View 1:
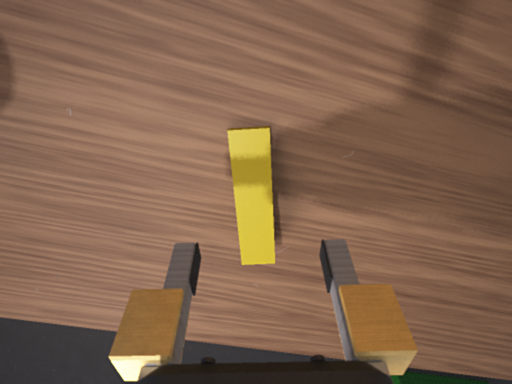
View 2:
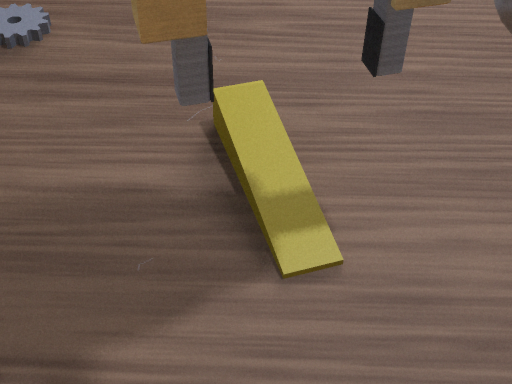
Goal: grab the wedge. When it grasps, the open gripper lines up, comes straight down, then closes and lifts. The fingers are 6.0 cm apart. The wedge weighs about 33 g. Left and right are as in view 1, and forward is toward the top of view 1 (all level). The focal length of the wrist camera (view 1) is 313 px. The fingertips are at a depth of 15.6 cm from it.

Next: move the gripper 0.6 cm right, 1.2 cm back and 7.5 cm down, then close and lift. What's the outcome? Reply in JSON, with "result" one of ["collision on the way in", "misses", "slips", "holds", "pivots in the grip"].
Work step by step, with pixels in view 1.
Open fingertips: (223, 180) and (308, 177)
Their height above the table: 0.3 cm
Way in: clear.
The fingers overlap it by 0.8 cm from their tips.
Width at the pads: 2.8 cm
Once gripped, the pads press on it about 5° from head-on.
Weight: about 33 g
Center of mass: (255, 214), 2.9 cm horizontally from the middle of where it's gripped
The pads can hold that.
Answer: {"result": "holds"}

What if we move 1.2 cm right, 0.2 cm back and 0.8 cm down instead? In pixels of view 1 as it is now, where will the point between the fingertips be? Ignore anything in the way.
(282, 240)

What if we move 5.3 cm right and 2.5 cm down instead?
(353, 214)

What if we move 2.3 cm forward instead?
(260, 214)

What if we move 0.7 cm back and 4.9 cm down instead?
(258, 197)
